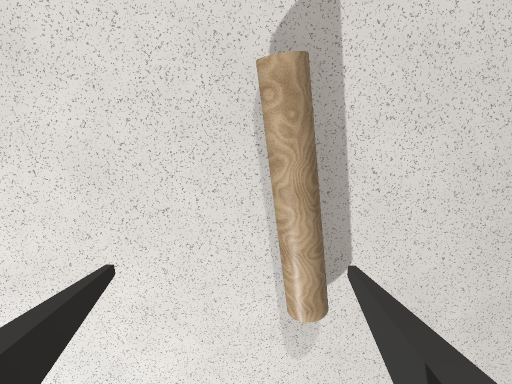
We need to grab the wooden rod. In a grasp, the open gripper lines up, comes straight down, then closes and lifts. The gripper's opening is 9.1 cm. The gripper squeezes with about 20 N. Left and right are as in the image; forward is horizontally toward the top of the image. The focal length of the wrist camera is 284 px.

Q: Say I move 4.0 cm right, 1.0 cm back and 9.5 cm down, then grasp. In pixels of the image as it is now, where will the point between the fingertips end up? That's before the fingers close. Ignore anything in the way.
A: [298, 210]

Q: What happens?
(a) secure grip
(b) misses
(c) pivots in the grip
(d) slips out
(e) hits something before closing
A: b

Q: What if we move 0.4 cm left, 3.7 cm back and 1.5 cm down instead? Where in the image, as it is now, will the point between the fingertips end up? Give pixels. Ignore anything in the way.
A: [227, 322]

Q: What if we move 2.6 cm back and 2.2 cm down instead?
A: [236, 291]

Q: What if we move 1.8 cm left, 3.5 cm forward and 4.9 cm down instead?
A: [203, 159]

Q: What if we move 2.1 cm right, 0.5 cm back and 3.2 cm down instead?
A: [278, 244]
